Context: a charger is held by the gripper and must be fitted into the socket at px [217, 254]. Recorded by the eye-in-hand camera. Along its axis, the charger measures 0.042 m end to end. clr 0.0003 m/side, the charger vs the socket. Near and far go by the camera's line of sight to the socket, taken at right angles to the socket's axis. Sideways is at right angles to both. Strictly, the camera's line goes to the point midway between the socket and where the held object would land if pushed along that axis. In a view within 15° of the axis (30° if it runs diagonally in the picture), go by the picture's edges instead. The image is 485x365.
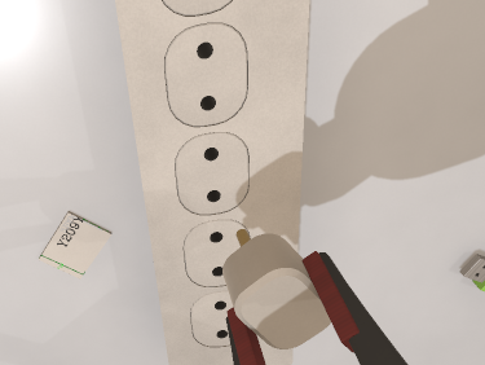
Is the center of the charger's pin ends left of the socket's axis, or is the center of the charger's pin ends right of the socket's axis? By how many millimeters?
right, 16.0 mm
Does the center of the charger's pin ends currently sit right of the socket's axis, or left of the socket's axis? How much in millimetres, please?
right, 16.0 mm
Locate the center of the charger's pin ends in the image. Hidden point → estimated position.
(256, 248)
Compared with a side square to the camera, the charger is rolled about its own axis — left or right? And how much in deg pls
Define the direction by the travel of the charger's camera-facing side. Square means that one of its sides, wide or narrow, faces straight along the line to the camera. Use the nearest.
left, 17°
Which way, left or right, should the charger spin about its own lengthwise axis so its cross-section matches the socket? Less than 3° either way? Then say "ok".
right
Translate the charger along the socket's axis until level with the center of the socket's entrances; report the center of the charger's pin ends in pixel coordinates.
(244, 217)
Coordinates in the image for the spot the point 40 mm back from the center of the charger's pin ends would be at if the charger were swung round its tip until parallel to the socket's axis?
(282, 315)
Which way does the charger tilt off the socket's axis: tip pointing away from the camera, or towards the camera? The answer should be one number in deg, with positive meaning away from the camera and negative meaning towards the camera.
3
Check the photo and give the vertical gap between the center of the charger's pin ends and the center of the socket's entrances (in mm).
23.4 mm
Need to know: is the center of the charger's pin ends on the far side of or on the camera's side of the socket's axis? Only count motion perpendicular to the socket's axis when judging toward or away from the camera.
camera's side
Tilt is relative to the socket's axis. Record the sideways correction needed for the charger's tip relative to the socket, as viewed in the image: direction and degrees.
Right, 2°
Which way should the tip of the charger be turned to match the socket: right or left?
Right
